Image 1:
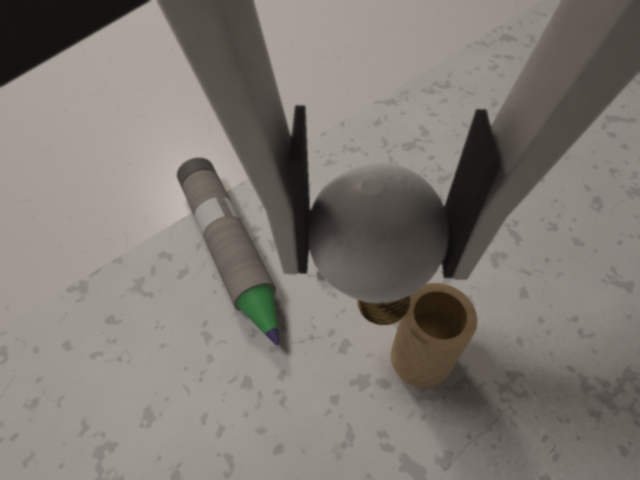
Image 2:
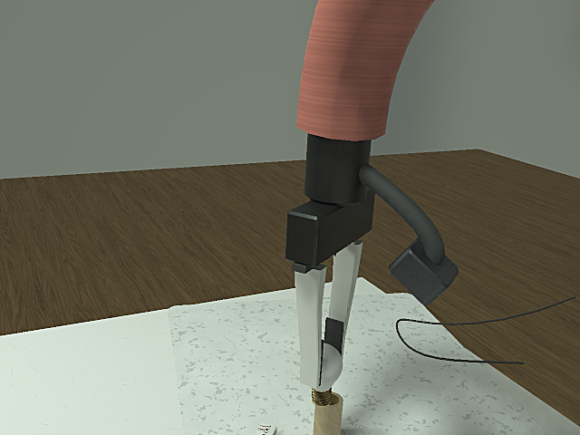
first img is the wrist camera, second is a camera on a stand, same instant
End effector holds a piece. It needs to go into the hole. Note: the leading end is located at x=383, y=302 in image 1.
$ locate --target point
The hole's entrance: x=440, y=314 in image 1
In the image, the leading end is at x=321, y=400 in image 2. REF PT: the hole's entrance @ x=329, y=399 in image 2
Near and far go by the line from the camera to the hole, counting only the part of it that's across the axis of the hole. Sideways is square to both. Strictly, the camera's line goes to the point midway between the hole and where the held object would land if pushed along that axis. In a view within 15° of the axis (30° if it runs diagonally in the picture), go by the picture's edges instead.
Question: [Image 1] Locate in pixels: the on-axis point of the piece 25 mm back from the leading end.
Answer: x=379, y=260
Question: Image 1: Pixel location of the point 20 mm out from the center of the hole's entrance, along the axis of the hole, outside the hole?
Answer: x=453, y=285
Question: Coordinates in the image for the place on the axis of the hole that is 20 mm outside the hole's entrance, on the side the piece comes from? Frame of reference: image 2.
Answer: x=331, y=379
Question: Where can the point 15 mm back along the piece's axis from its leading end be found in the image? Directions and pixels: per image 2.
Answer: x=321, y=386
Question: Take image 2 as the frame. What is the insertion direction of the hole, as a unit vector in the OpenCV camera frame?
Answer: [-0.05, 0.95, 0.31]
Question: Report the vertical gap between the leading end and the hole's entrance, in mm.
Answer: 10.6
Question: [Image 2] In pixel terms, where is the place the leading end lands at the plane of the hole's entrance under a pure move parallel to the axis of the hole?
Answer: x=320, y=411
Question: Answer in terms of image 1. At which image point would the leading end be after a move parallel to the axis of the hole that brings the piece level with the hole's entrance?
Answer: x=380, y=317
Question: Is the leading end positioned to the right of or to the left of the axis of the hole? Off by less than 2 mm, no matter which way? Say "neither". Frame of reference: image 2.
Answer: Left
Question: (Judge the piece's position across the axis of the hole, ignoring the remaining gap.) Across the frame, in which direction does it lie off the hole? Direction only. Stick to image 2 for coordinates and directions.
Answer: left
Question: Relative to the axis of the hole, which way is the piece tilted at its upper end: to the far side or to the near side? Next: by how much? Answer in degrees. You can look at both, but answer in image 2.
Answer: 8° to the near side
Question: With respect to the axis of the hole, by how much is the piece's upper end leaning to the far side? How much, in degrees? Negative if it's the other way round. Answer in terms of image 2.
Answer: -8
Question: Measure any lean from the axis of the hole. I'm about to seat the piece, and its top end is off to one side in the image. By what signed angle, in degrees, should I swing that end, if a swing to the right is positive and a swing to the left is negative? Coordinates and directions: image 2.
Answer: 4°
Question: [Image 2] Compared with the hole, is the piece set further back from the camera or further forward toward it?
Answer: Further forward
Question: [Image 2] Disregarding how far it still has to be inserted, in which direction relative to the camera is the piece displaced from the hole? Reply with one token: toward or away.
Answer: toward
